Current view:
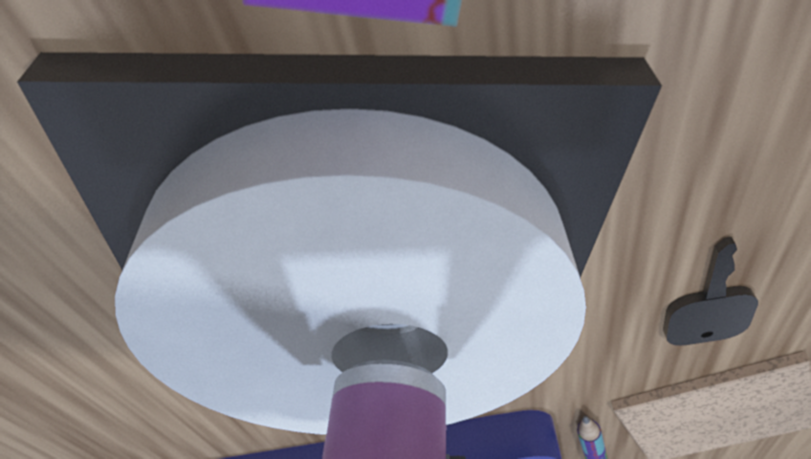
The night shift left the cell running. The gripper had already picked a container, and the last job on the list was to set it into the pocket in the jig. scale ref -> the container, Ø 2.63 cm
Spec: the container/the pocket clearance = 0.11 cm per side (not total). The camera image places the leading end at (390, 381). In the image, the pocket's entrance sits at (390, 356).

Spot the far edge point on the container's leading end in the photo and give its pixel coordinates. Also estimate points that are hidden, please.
(391, 401)

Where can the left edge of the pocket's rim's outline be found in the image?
(331, 357)

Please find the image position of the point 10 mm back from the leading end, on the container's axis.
(387, 423)

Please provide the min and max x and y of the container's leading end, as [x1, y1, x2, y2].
[344, 360, 437, 401]

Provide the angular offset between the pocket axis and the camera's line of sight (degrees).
60

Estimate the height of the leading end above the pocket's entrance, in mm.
6.3

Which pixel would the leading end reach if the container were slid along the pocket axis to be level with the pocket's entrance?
(390, 358)

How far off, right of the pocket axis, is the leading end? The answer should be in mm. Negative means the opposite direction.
0.1

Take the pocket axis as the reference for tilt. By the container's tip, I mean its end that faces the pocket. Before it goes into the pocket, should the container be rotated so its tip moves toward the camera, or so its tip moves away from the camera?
It should be rotated so its tip moves away from the camera.

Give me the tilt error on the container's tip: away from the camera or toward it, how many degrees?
Toward the camera, 3°

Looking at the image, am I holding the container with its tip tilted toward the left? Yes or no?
No

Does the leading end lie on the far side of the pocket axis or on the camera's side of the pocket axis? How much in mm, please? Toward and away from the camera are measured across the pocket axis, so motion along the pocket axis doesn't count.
1.0 mm to the far side

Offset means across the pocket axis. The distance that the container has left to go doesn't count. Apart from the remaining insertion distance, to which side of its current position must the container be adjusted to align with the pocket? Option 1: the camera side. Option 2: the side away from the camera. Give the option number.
1
